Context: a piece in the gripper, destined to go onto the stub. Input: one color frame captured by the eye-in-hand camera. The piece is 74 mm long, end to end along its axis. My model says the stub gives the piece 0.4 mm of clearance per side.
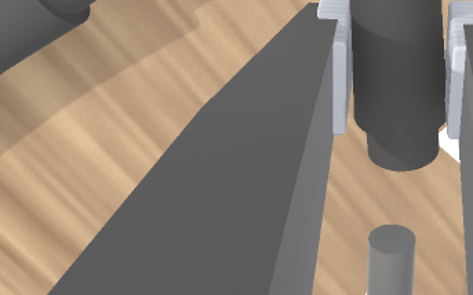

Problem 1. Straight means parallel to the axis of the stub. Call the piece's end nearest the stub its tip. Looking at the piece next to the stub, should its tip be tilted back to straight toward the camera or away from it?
Its tip should be tilted back toward the camera.
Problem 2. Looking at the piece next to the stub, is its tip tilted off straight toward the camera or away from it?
Its tip is tilted off away from the camera.
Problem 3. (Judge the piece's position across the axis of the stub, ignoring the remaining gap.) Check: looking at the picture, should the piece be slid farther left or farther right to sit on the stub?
Farther left
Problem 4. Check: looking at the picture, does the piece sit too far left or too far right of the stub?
Too far right
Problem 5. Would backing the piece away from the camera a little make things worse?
No
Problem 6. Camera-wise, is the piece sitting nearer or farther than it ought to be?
nearer
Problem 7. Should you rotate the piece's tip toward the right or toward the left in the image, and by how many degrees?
Toward the left, 4.5°
